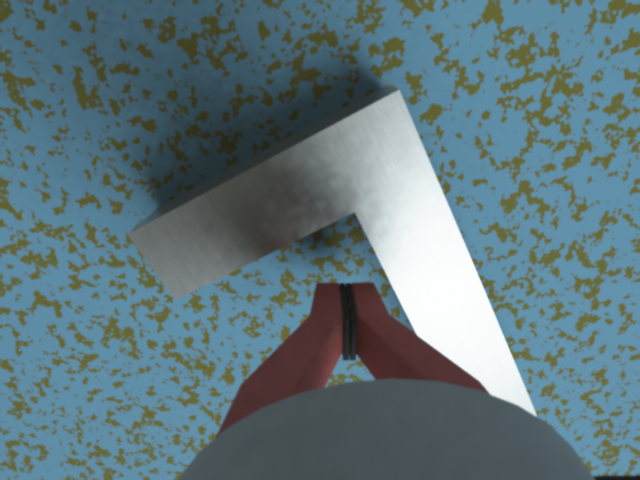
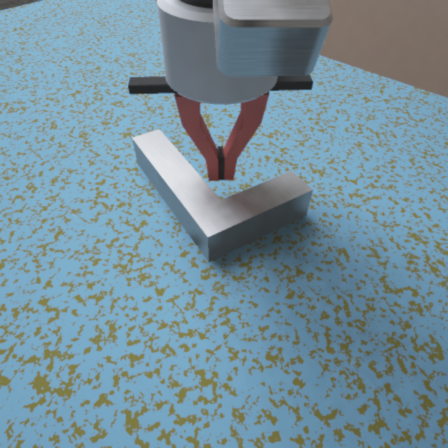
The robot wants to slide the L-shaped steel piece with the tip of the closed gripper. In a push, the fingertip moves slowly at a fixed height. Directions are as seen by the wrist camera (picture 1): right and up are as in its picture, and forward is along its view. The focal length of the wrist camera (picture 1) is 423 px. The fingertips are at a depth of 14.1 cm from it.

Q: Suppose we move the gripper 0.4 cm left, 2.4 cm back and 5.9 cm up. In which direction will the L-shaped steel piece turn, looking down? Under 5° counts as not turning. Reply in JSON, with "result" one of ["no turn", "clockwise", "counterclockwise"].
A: {"result": "clockwise"}

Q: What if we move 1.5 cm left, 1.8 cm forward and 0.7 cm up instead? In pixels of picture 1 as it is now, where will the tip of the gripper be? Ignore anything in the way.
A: [300, 276]

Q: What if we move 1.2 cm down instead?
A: [344, 339]

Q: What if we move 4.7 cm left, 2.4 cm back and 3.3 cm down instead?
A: [178, 433]
